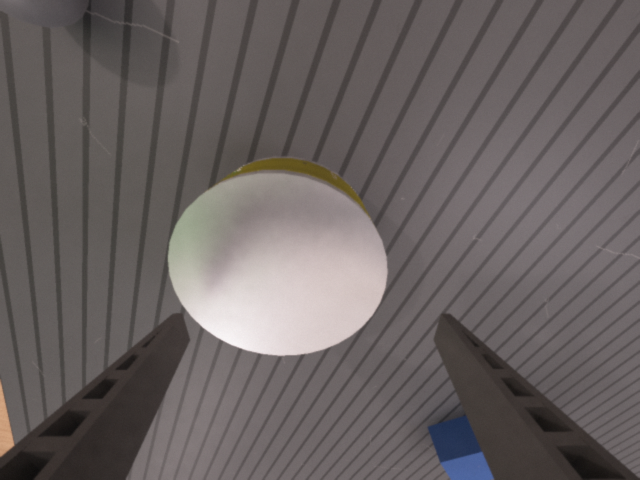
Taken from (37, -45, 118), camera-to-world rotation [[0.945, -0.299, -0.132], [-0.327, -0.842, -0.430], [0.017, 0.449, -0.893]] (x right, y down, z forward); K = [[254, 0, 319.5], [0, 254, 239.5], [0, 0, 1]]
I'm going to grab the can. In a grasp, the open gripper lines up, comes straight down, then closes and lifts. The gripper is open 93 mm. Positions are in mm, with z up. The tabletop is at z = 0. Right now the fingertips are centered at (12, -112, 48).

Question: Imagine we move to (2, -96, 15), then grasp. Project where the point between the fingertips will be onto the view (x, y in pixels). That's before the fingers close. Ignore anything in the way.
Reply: (282, 256)

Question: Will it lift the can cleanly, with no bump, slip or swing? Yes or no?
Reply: Yes

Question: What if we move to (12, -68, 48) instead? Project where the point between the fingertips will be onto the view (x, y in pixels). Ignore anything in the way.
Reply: (263, 223)

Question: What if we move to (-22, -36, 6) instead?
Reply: (170, 141)

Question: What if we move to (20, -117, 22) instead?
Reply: (332, 287)

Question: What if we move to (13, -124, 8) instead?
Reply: (322, 285)
